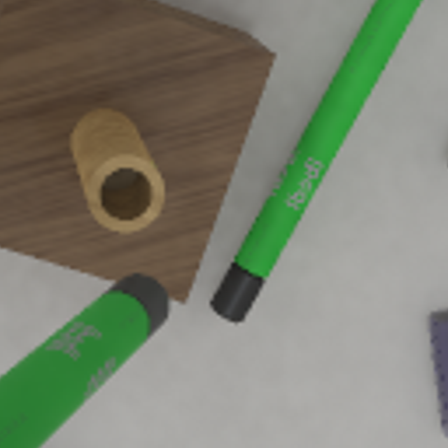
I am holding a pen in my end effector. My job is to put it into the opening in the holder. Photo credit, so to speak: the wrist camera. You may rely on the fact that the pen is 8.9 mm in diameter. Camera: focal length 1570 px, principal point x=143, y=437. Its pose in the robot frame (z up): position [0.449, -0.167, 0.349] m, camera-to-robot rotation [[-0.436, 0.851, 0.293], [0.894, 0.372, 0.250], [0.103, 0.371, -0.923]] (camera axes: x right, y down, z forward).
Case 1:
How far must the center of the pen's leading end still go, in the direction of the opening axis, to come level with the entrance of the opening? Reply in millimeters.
Hard to tell when looking along the axis: roughly 36 to 65 mm. A look from the side would help.
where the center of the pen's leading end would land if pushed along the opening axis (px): x=110, y=213
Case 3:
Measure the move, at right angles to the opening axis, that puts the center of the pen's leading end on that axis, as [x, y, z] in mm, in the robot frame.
[-4.2, 1.0, 0.0]
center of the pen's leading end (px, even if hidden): x=141, y=302
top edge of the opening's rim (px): x=126, y=168
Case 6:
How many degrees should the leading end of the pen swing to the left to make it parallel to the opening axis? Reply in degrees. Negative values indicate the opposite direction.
21
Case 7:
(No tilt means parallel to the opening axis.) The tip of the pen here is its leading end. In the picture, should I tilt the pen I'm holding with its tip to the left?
Yes
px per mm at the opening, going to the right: 5.7
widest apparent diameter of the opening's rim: 53 px
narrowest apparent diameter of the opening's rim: 52 px
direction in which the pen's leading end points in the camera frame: [0.26, -0.31, 0.91]
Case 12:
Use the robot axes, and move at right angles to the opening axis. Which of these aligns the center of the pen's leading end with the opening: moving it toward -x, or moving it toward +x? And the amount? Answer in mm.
4 mm -x
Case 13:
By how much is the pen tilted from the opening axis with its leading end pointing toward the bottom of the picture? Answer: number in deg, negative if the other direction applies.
3
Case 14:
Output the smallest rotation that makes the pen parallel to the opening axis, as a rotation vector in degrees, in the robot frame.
[-20, -7, 0]
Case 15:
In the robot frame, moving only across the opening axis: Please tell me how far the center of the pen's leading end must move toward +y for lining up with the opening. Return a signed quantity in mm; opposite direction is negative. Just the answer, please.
1
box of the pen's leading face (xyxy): [118, 278, 164, 325]
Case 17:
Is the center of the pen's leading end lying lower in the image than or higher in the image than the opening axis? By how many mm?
3 mm lower
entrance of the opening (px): x=126, y=194
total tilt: 21 deg
